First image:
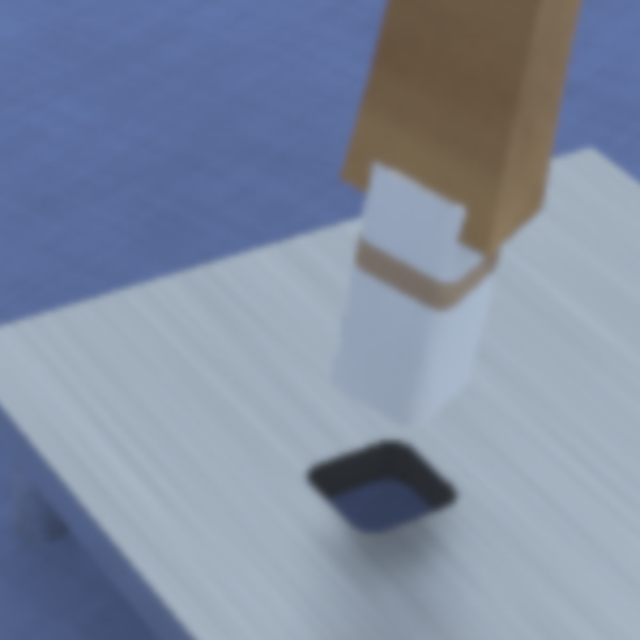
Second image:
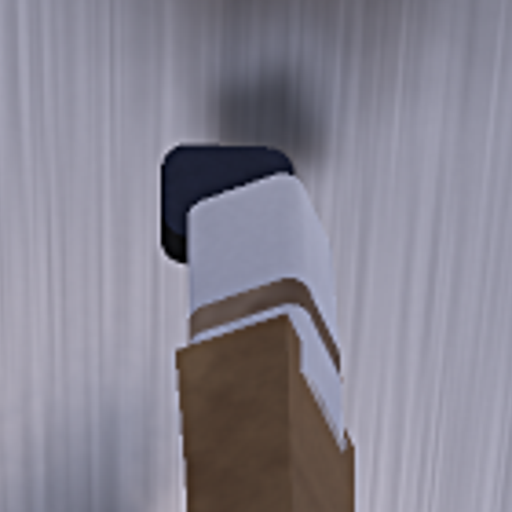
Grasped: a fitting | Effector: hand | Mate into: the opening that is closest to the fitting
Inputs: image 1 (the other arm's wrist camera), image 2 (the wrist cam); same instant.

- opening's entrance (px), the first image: (381, 485)
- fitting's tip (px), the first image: (398, 381)
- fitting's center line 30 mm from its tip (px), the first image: (469, 70)
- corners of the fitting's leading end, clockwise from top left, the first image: (325, 382), (384, 332), (470, 380), (414, 433)
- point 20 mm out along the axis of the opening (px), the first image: (395, 276)
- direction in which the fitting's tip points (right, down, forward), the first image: [-0.13, 0.79, 0.60]
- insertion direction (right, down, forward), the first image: [-0.02, 0.85, 0.53]
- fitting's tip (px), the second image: (260, 231)
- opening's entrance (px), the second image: (226, 206)
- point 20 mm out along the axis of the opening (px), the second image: (219, 346)
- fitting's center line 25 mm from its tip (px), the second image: (269, 462)
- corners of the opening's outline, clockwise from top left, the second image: (161, 143), (295, 148), (289, 268), (160, 263)
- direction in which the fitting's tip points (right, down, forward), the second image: [-0.02, -0.78, 0.62]
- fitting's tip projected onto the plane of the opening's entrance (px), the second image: (262, 179)
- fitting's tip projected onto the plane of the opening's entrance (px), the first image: (393, 459)

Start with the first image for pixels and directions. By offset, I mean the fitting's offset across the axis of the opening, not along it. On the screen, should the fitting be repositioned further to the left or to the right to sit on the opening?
It should be repositioned further to the left.

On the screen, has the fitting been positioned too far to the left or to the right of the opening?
It has been positioned too far to the right.

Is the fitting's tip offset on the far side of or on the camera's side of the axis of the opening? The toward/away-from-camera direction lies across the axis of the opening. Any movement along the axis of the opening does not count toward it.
far side

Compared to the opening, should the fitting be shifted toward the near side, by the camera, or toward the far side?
Toward the near side, 3 mm.

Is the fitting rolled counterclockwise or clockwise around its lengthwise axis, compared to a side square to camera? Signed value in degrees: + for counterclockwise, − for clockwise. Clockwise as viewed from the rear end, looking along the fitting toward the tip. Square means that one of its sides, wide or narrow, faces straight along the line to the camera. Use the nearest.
-25

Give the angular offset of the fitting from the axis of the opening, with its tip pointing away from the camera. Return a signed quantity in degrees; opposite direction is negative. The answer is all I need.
5

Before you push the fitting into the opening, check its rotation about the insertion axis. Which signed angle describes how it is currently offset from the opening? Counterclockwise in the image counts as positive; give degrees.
+24°

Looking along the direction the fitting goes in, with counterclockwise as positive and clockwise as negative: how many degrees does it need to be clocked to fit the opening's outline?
-24°

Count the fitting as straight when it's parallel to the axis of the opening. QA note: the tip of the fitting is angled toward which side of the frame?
Left

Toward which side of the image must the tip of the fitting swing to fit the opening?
Right
